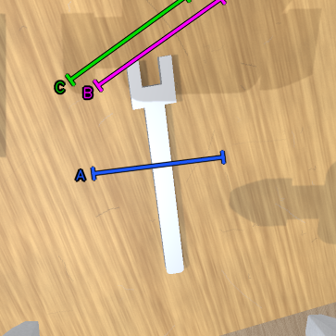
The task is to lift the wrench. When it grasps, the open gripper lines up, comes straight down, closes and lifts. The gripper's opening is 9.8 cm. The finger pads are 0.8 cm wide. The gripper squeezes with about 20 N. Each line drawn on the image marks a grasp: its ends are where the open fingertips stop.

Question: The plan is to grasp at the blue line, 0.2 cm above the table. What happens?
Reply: It's held firmly, and lifts cleanly.
